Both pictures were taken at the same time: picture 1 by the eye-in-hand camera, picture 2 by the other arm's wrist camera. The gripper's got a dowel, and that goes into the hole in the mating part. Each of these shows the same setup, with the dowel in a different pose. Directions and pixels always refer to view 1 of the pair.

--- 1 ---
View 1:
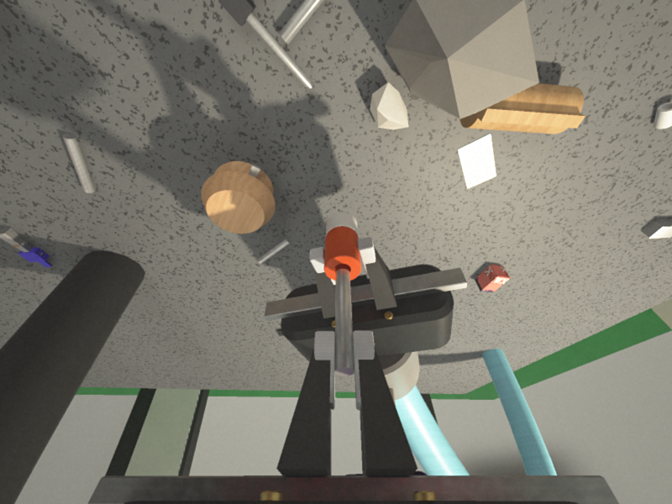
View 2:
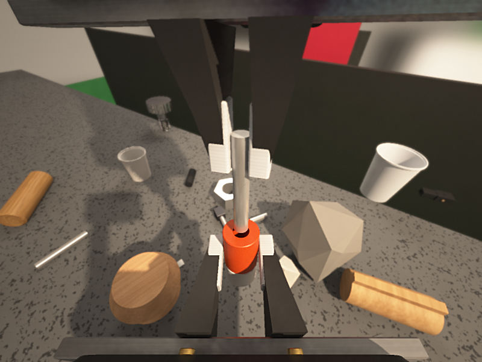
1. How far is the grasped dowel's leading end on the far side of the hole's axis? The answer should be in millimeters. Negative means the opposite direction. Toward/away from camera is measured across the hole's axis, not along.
0
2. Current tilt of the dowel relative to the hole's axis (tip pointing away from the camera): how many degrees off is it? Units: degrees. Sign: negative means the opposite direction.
0.0

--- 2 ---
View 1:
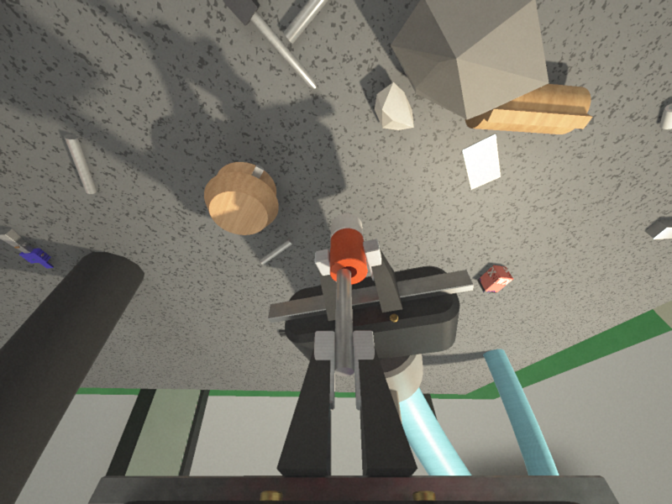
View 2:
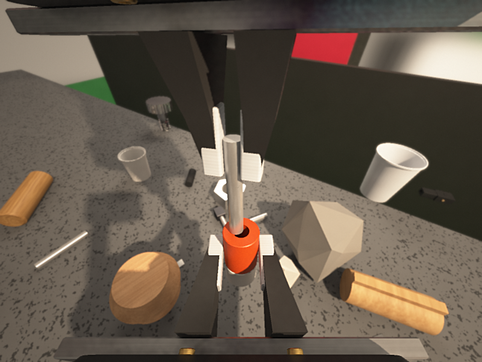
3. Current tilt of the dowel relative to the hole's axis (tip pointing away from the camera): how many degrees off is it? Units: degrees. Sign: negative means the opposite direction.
0.0

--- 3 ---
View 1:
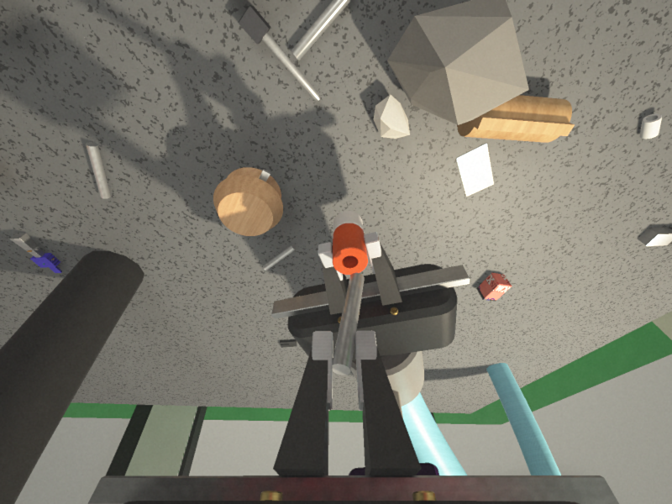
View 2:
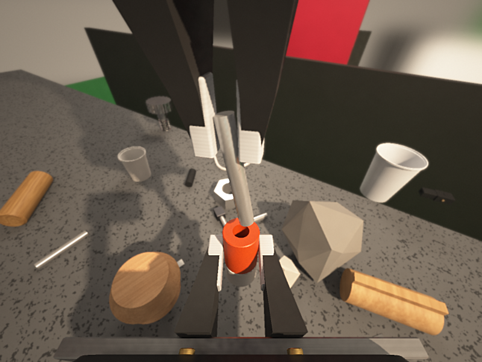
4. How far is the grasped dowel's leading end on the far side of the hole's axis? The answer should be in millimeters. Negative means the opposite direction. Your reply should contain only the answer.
2
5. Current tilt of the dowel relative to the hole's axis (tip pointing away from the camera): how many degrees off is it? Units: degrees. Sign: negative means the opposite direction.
1.2

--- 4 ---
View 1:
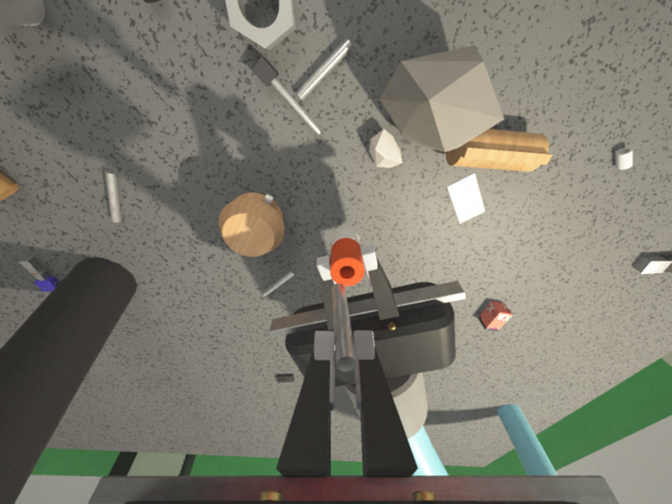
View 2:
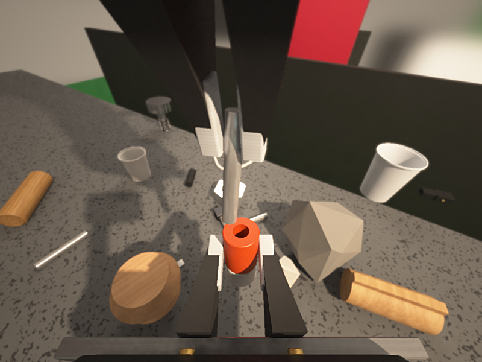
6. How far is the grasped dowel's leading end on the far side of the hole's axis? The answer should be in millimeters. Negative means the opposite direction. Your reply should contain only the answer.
3
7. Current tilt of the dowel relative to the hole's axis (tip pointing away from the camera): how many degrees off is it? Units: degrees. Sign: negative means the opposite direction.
4.3

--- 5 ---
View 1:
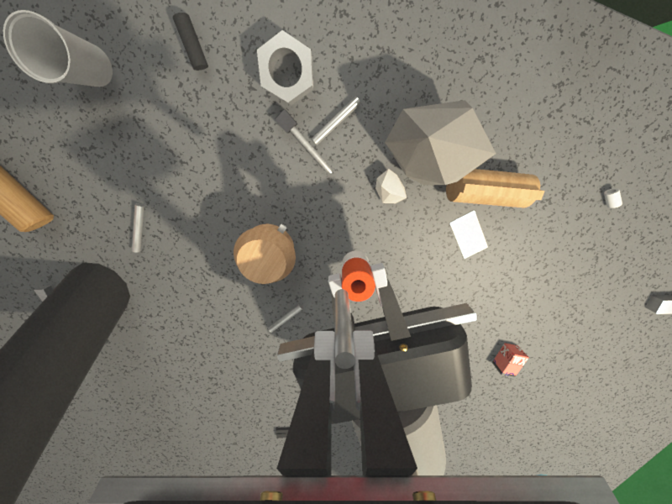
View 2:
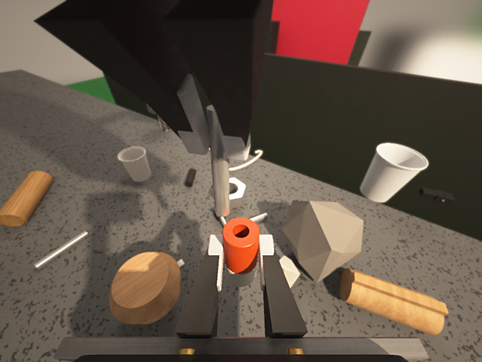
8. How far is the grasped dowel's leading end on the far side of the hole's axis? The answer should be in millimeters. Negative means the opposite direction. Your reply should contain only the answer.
-1
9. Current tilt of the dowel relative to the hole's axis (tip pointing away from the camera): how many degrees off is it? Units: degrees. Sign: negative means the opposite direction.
-1.2
